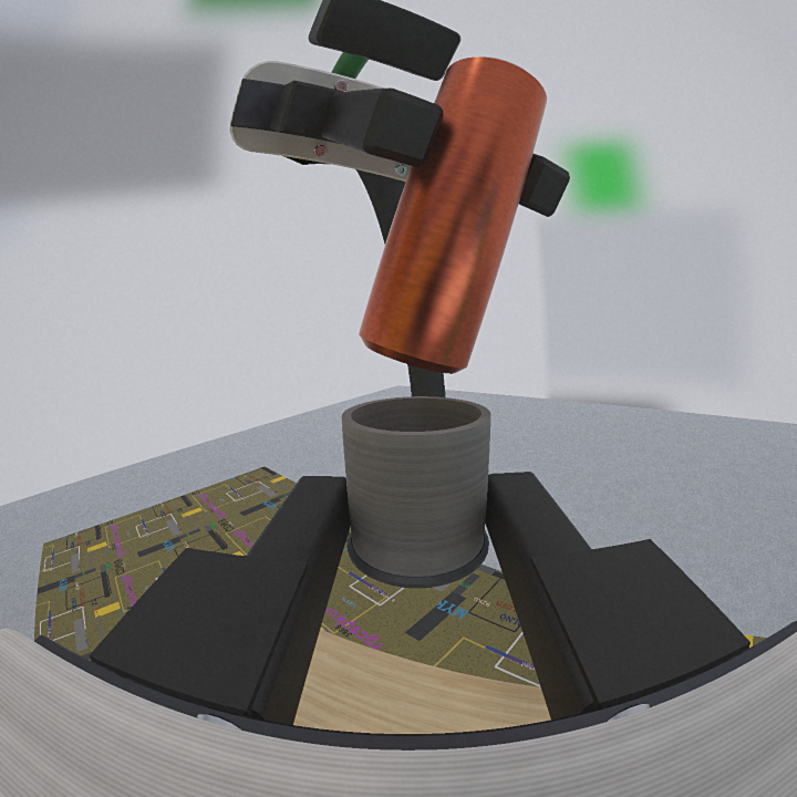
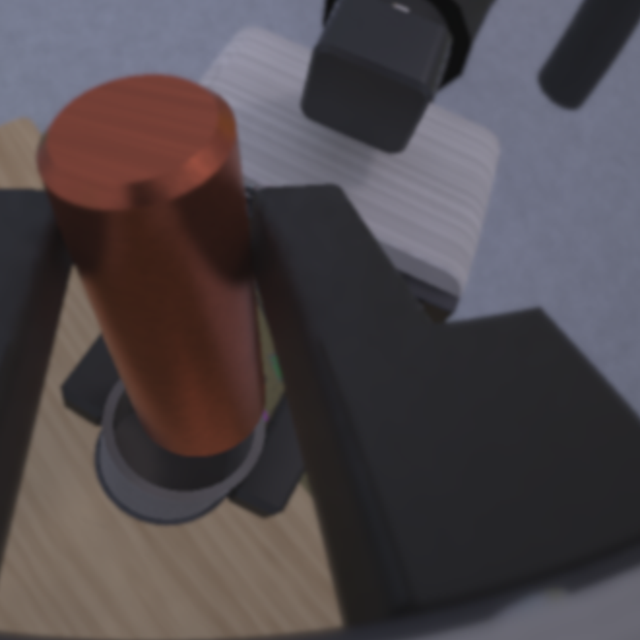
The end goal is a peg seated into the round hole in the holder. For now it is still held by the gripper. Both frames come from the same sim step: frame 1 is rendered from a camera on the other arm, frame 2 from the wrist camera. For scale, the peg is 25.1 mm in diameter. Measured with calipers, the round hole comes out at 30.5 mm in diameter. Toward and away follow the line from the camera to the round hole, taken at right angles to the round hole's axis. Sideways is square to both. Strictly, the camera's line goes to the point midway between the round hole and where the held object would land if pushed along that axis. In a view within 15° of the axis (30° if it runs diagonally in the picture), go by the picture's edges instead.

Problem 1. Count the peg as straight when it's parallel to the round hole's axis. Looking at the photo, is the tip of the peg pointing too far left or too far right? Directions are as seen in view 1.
It's pointing too far left.
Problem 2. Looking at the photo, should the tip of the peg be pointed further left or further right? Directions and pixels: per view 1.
It should be pointed further right.
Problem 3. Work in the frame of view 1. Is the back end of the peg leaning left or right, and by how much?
Right, 18°
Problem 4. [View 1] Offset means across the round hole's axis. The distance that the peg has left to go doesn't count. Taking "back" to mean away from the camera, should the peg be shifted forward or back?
back
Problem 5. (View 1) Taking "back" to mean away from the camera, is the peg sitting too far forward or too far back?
too far forward
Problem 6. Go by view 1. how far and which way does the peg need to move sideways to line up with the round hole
1 mm right
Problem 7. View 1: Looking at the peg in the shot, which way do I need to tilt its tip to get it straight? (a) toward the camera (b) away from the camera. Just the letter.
a
